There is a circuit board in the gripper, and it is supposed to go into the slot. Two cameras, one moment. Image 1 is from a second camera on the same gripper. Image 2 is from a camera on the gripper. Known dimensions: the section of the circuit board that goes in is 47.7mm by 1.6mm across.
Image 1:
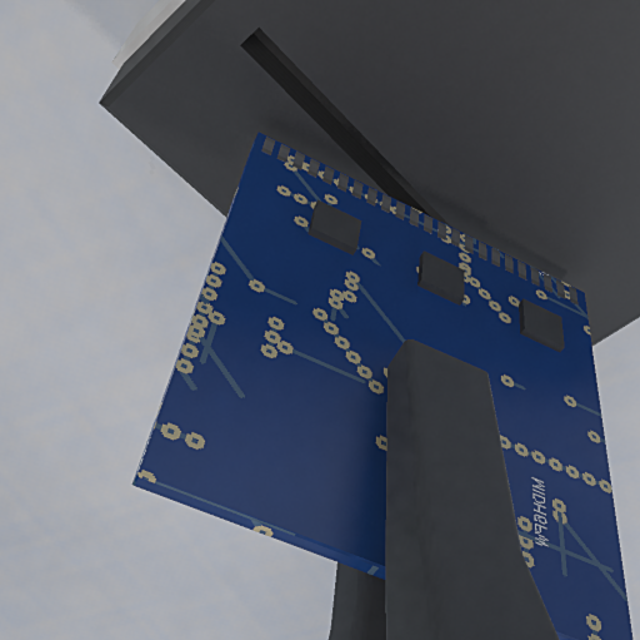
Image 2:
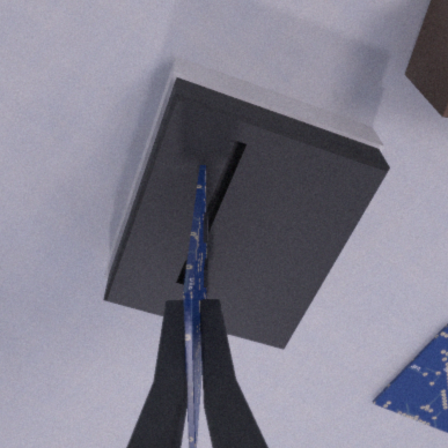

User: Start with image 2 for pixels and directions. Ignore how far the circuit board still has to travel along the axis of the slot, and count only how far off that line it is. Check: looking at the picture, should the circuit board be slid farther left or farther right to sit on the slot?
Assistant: Farther right
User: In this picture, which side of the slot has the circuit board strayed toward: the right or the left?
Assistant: It has strayed toward the left.
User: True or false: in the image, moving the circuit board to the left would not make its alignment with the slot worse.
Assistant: False
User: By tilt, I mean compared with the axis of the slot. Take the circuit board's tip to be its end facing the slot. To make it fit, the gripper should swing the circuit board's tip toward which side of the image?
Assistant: Left
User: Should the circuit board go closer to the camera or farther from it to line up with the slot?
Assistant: Closer
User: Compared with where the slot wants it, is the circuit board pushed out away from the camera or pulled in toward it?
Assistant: Pushed out
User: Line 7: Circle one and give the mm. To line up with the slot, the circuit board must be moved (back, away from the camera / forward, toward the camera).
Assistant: Forward, toward the camera, 6.2 mm
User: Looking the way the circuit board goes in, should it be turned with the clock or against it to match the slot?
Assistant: With it
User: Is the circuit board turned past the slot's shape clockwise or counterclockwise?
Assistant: counterclockwise
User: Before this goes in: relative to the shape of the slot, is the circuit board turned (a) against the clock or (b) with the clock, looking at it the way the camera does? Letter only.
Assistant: a
